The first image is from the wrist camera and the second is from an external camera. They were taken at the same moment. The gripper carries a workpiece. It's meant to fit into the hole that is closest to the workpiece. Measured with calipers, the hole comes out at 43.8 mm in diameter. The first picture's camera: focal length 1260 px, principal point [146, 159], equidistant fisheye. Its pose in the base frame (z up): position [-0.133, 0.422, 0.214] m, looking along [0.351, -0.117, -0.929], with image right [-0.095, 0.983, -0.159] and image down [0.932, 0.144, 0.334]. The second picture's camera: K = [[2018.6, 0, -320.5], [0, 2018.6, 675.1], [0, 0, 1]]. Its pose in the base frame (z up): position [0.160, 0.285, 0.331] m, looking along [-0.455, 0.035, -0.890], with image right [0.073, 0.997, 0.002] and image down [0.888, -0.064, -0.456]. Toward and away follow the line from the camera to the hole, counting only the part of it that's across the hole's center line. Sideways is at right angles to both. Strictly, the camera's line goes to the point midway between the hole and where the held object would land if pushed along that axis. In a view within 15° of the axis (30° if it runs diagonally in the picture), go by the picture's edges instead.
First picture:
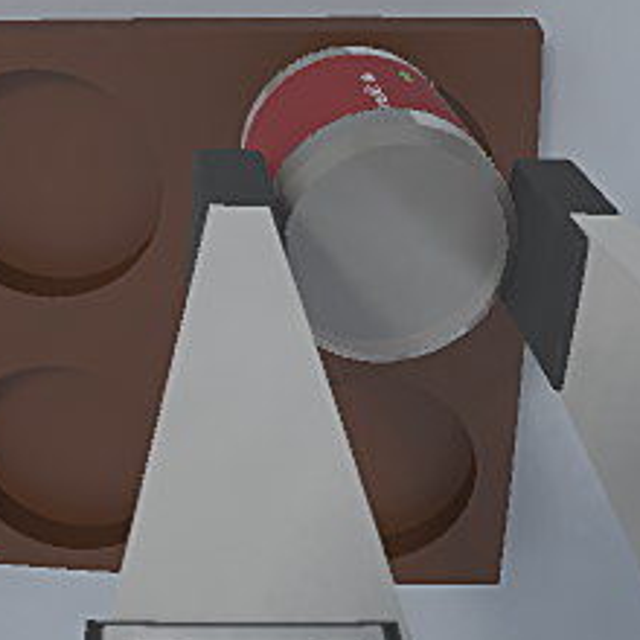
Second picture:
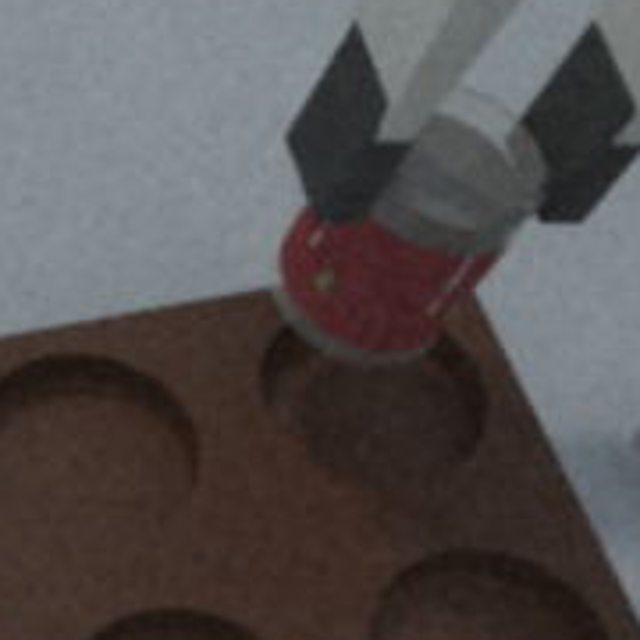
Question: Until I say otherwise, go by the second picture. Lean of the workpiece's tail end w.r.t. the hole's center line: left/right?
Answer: Right
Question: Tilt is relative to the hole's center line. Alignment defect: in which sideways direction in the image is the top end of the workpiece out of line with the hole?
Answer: Right
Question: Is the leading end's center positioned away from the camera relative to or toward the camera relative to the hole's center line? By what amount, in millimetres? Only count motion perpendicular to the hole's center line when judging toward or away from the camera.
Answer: Away, 7 mm
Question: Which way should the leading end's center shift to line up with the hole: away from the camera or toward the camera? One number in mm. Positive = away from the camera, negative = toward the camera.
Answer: -7
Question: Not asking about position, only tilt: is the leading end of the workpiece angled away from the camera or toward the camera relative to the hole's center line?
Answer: Toward
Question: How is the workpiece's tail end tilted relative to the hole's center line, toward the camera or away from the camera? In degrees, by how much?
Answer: Away, 6.1°
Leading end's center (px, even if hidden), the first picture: [345, 146]
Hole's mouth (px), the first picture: [370, 190]
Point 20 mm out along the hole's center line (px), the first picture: [371, 235]
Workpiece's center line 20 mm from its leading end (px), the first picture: [367, 192]
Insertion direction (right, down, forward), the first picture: [0.16, -0.33, 0.93]
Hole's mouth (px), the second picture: [373, 392]
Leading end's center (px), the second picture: [349, 301]
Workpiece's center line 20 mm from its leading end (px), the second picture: [399, 230]
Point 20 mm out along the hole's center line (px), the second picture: [406, 329]
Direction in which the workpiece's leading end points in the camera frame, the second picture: [-0.17, 0.47, 0.86]
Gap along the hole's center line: 14 mm
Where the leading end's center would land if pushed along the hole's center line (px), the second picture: [329, 344]
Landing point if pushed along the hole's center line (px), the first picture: [346, 120]
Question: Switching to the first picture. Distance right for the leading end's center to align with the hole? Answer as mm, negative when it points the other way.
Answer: 4
